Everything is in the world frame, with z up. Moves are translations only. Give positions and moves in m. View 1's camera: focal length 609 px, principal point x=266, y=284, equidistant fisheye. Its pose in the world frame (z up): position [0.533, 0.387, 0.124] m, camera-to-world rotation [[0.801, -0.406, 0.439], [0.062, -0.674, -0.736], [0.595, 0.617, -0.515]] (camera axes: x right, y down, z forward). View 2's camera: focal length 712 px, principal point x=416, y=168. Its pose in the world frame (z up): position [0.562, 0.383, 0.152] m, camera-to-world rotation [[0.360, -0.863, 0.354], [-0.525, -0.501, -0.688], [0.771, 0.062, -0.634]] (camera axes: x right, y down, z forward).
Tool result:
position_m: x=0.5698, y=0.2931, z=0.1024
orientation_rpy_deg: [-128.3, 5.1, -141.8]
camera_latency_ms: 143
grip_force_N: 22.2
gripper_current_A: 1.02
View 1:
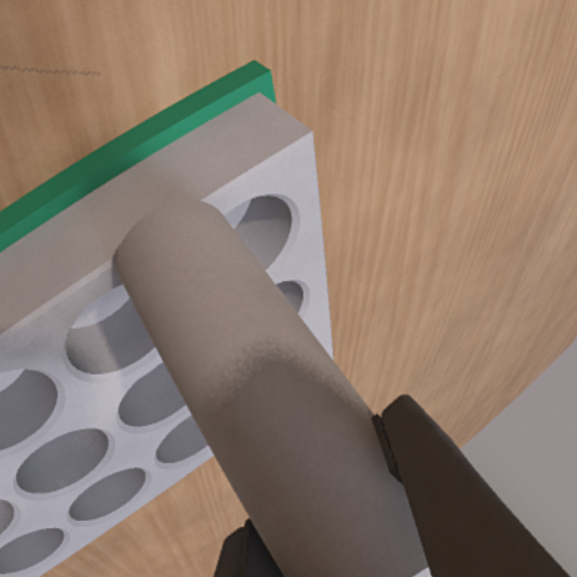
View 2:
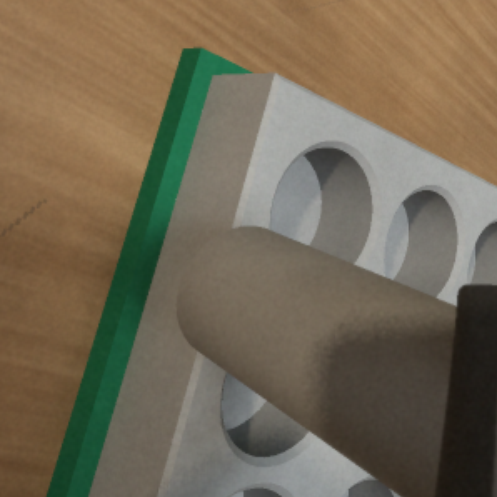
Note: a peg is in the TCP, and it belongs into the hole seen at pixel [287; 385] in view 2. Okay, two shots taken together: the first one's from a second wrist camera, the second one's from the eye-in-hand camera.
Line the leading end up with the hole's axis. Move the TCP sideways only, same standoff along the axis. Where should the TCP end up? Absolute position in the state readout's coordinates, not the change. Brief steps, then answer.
Now at x=0.5698, y=0.2931, z=0.1024
Move by x=-0.0120, y=-0.0289, z=0.0000
x: 0.5698 - 0.0120 = 0.5578
y: 0.2931 - 0.0289 = 0.2642
z: 0.1024 + 0.0000 = 0.1024
So: x=0.5578, y=0.2642, z=0.1024
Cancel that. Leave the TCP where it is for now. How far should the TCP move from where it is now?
x=0.0000, y=0.0000, z=0.0000
